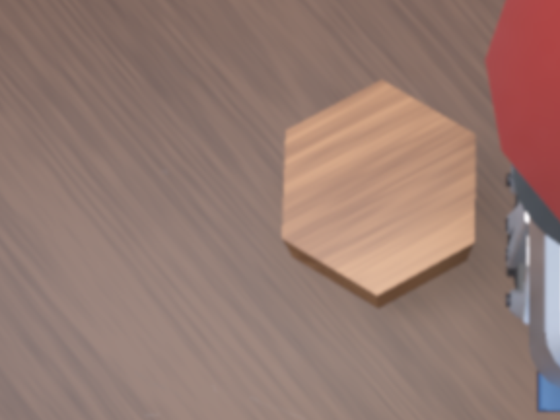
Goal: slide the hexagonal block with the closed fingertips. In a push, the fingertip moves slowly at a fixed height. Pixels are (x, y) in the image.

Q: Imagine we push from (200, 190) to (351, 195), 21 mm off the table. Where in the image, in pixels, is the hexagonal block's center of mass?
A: (380, 198)

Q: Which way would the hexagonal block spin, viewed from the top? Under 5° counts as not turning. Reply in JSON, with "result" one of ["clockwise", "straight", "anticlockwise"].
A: {"result": "straight"}
